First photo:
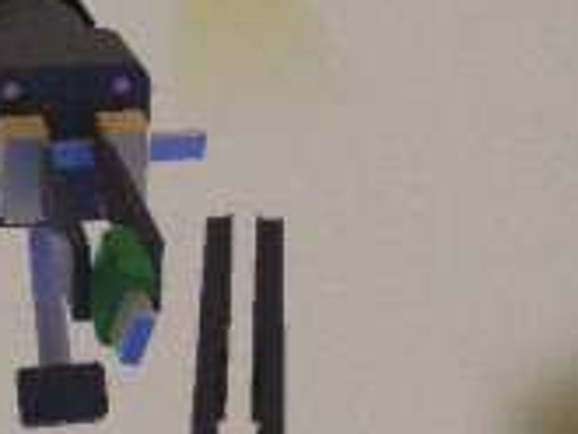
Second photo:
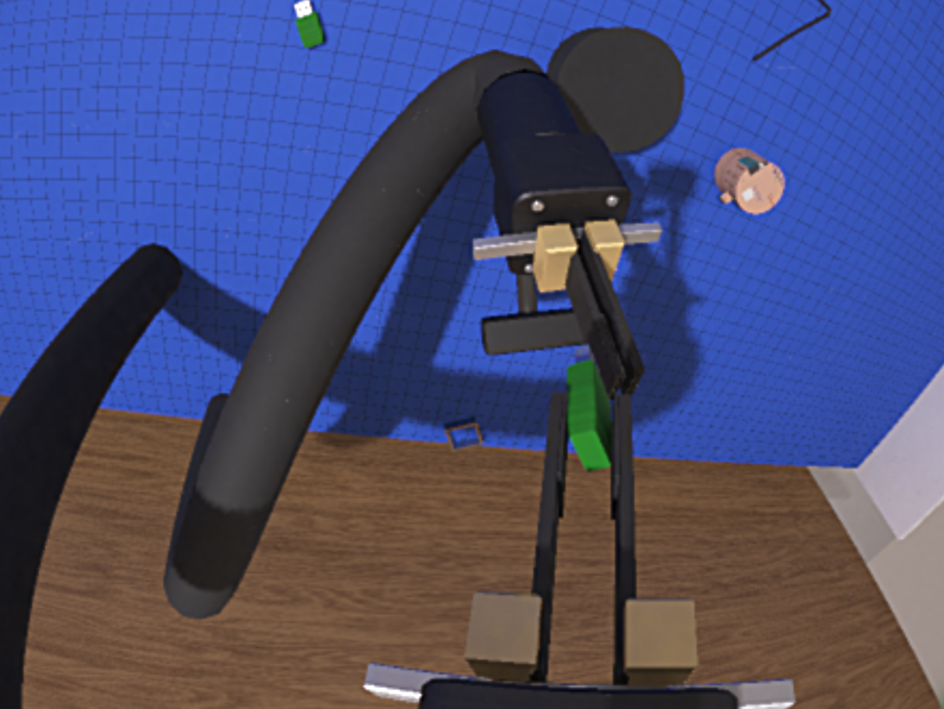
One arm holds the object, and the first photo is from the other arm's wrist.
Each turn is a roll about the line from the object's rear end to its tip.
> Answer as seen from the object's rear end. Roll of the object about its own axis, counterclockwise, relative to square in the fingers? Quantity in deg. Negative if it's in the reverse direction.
19
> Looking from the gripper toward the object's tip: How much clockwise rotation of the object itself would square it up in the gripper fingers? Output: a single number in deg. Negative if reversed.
19
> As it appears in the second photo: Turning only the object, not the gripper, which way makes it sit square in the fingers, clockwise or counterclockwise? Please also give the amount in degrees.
19 degrees clockwise
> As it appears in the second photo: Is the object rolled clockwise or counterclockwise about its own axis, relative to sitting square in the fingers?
Counterclockwise
